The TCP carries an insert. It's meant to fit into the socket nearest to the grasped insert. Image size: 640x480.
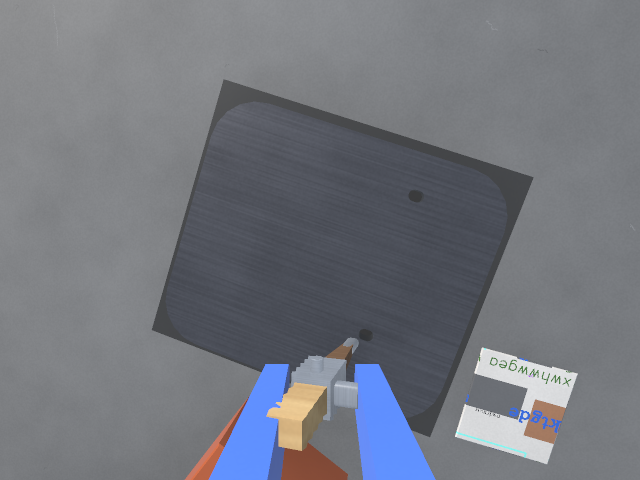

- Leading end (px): (352, 342)
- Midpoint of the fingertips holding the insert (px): (322, 382)
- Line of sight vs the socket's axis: 18.4°
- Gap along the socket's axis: 1 mm
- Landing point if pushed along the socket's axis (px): (352, 341)
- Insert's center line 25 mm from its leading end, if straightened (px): (348, 375)
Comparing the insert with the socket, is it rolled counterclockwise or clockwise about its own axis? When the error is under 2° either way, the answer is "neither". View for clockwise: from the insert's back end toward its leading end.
Counterclockwise
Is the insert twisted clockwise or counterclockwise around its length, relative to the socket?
Counterclockwise
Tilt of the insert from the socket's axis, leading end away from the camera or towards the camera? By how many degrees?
2.2° away
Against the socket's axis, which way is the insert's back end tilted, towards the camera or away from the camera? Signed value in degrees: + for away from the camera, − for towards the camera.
-2.2
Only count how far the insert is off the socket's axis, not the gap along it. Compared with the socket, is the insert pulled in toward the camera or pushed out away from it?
Pushed out
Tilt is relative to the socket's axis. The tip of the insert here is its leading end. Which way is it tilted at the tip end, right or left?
right
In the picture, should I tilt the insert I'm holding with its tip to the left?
Yes
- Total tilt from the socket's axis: 10.0°
